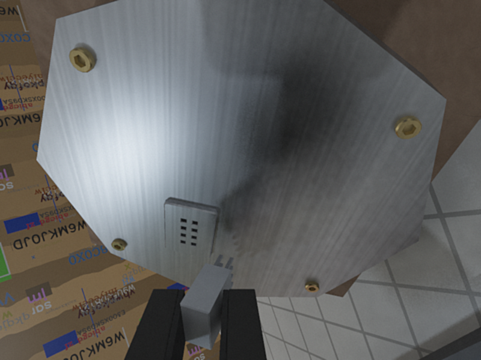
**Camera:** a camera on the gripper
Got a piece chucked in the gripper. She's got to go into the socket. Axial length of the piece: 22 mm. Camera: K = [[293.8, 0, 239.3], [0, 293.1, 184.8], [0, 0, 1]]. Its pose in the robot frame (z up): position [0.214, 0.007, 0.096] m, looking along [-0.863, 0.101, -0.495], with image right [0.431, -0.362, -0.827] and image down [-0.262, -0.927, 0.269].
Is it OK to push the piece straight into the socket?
Not yet. Swing the piece's rear end 13° right and 8° away from the camera, pivoting on its tip. Roll it 11° clockwise, as seen from its rear end. Shift the piece 15 mm left and 7 mm toward the camera. Then push it straight in.
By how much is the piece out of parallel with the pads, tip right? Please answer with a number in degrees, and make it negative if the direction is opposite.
19
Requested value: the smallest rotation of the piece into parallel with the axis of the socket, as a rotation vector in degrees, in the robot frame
[14, 2, -7]
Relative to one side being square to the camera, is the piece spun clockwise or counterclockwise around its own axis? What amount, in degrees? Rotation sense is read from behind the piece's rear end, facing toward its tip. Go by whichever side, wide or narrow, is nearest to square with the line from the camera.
counterclockwise, 20°
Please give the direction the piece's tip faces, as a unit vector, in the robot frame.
[-0.46, 0.39, -0.80]
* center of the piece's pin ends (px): (226, 269)
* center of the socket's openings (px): (188, 233)
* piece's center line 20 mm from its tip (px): (199, 322)
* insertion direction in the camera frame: [0.14, -0.64, 0.76]
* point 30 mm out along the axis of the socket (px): (153, 330)
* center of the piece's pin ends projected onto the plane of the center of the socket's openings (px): (229, 258)
